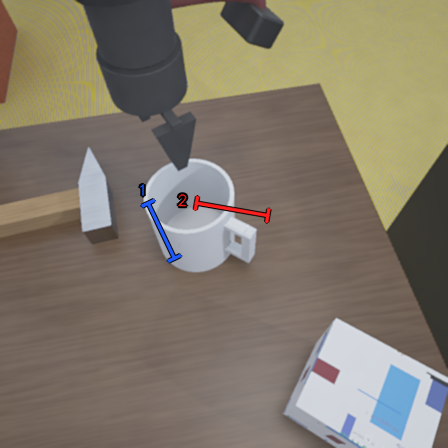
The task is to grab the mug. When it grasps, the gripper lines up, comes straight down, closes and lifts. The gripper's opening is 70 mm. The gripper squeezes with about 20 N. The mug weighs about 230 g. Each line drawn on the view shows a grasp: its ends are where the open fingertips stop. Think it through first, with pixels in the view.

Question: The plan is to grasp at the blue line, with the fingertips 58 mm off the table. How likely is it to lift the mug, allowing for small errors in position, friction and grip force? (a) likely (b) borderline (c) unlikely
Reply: Open fingertips: [148, 203] and [174, 258]
Way in: a finger hits the mug at [148, 183].
Answer: c
